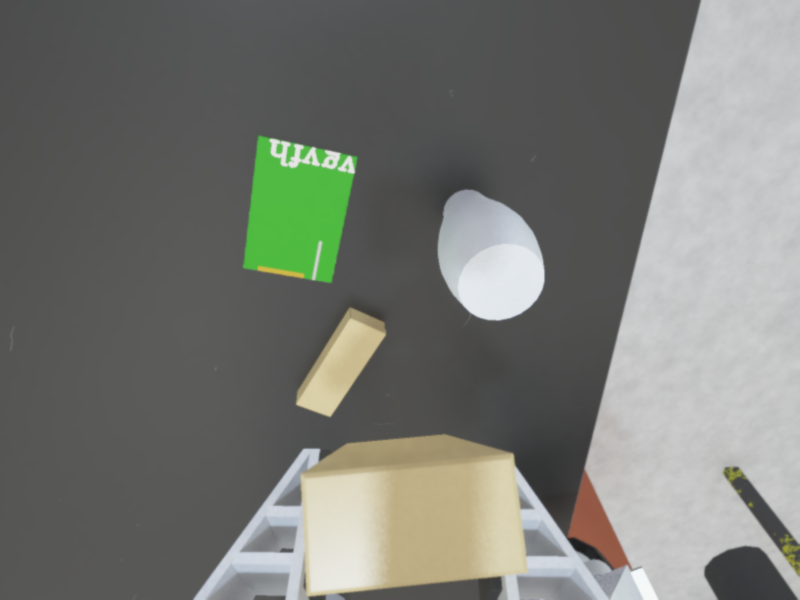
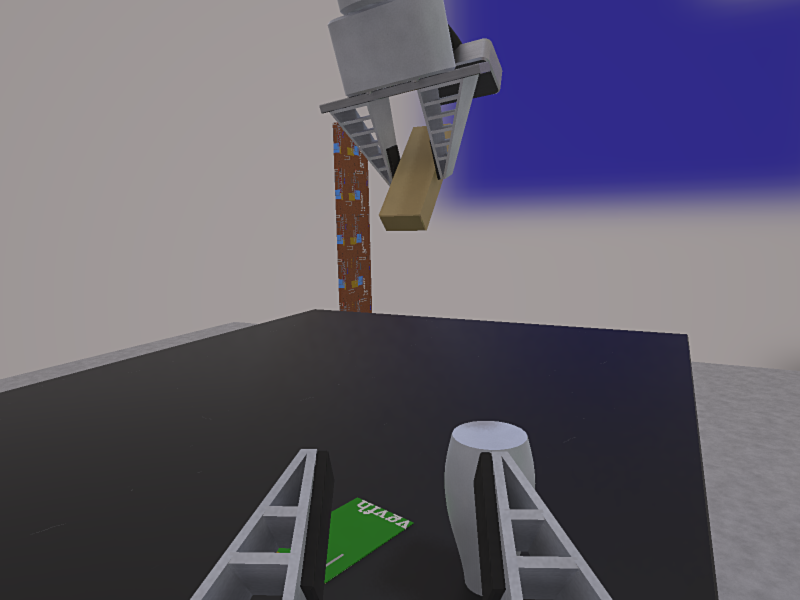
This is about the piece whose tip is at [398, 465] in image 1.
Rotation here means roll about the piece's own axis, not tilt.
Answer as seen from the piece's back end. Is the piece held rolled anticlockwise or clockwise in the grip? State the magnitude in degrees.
Anticlockwise, 6 degrees
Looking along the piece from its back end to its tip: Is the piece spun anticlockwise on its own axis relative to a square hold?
Yes
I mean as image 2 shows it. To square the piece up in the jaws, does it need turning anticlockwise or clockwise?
Anticlockwise
